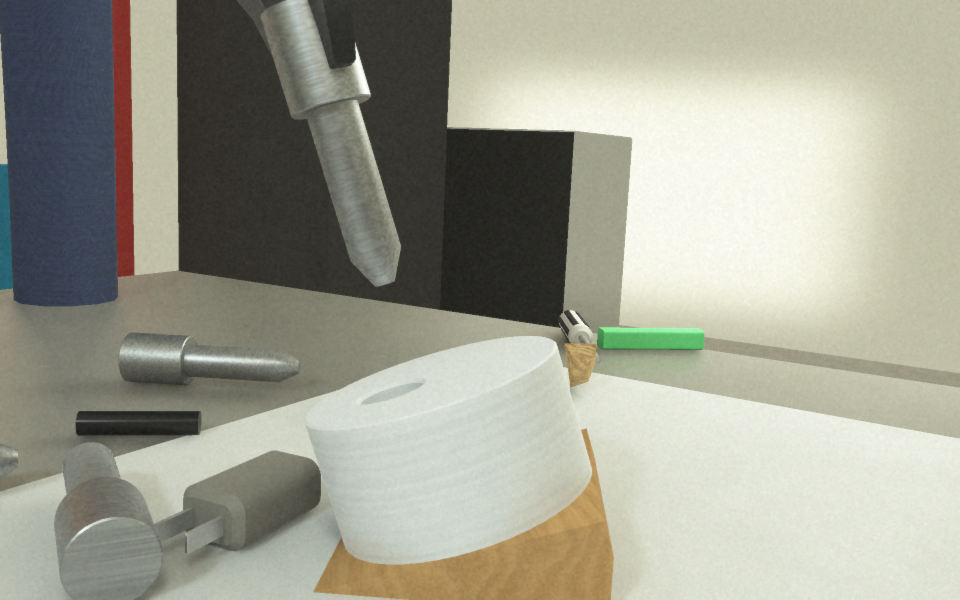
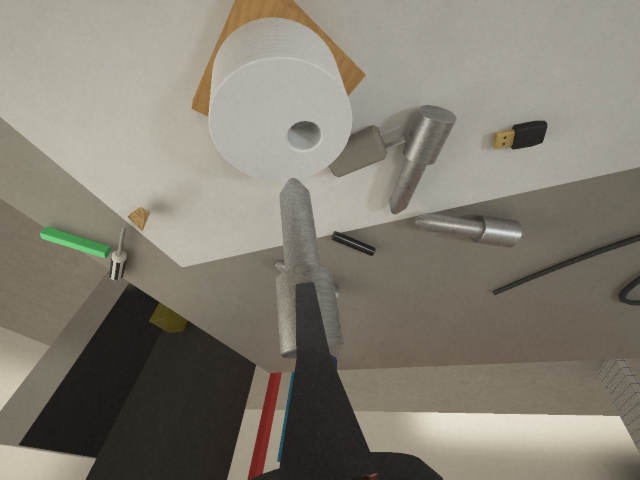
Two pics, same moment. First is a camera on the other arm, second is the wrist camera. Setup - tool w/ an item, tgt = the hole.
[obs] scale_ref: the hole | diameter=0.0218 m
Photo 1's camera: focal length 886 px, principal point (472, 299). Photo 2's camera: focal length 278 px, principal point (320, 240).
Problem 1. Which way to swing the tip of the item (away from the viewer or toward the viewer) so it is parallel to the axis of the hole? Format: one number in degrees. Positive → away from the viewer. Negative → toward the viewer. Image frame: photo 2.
1
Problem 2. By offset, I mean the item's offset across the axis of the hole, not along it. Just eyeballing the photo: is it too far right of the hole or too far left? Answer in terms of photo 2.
It's too far left.
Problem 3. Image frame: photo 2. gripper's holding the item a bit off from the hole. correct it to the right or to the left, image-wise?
to the right
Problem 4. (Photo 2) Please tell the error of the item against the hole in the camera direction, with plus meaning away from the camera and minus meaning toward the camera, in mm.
+2.4 mm
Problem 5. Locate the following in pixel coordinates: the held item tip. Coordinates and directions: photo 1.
(385, 283)
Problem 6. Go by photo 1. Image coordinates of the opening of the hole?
(391, 390)
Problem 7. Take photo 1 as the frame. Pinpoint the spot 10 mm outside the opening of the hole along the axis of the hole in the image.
(382, 362)
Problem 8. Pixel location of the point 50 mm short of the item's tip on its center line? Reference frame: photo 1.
(340, 138)
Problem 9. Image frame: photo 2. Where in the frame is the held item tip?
(293, 181)
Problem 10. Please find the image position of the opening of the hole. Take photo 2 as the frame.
(304, 137)
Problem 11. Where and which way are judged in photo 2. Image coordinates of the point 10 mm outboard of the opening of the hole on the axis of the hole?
(306, 148)
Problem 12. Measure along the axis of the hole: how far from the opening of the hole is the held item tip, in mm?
33.8 mm
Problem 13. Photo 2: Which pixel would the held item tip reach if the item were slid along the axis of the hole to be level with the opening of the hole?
(287, 143)
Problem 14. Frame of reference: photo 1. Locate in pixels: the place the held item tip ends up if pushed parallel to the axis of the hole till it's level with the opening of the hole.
(414, 378)
